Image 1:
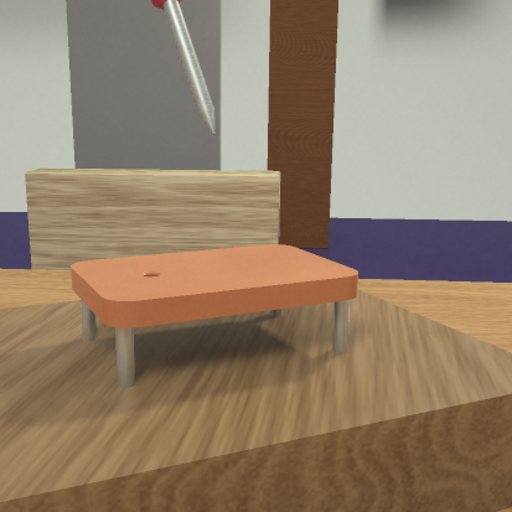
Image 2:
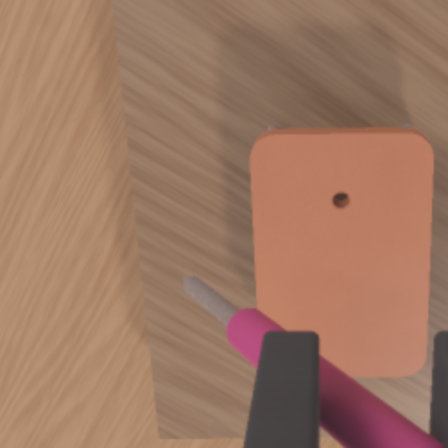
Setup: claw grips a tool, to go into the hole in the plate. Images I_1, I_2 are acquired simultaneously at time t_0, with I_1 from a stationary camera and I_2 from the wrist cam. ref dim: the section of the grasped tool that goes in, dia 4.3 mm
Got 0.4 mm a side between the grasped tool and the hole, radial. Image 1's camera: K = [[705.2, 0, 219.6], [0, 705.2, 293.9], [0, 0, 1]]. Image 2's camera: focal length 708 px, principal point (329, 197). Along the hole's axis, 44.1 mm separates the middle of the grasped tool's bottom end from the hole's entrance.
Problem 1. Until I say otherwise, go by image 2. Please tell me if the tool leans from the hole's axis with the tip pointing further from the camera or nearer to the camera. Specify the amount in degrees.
15° further

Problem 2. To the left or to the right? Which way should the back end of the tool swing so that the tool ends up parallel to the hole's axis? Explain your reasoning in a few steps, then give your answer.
Tip at (184, 277)
50 mm back along its center line: (270, 348)
If it were straight, that would be at (130, 397)
The difference has a component of 126.1 px to the right
At about 5.5 px/mm, that's 126.1 / 5.5 = 22.9 mm
Its back end leans asin(22.9 / 50) = 27° that way, so its tip points to the left
=> Left

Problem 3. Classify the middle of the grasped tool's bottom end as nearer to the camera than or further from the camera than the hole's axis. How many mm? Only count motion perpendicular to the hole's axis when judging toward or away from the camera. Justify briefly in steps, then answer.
Image 2: tip at (184, 277), hole at (341, 200)
Image 1: tip at (214, 134), hole at (151, 274)
Let g be the gap along the axis, d the offset away from image 2's camera, and s the offset to the right in image 2
s ≈ -37.3 mm
In image 2 it looks 17.2 mm out along the axis: 0.33 g + 0.91 d + 0.25 s = 17.2
In image 1 it looks 34.3 mm out along the axis: 0.97 g + 0.02 d + 0.24 s = 34.3
Solving: g = 44.3 mm, d = 13.1 mm
=> 13.1 mm further
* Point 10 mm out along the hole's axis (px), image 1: (150, 242)
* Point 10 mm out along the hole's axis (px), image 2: (341, 211)
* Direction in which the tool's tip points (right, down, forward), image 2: [-0.50, -0.16, 0.85]
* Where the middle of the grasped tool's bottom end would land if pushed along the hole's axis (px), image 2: (212, 216)
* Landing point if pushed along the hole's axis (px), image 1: (214, 305)
